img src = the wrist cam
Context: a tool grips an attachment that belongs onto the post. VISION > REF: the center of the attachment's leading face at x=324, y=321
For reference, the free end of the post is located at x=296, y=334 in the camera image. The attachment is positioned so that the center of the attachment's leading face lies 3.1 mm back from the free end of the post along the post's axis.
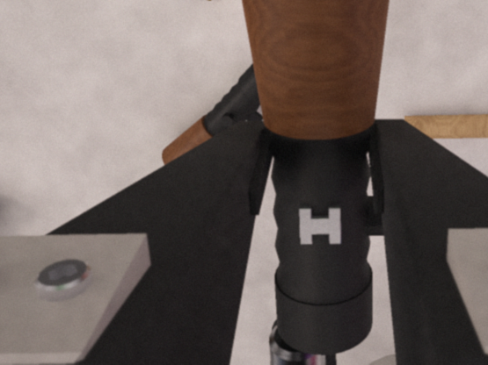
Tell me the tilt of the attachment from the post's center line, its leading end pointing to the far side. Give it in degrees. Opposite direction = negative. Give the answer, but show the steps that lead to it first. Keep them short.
If it were straight, the attachment would be seen about 45° from end-on
It's seen about 51° from end-on
Its back end leans 51 - 45 = 6° to the far side, so its leading end points to the near side
Final answer: -6
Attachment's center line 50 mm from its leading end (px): x=319, y=114
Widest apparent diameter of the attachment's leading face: 95 px
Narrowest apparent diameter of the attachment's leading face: 64 px
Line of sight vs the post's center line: 44°
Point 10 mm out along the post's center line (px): x=295, y=300
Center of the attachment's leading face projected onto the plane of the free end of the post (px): x=325, y=331
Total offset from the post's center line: 6.4 mm
